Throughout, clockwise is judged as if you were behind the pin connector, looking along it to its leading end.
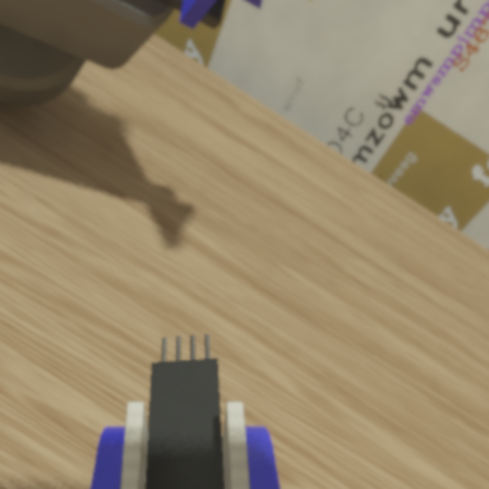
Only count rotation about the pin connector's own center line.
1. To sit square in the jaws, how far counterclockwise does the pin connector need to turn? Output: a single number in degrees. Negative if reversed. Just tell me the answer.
-6
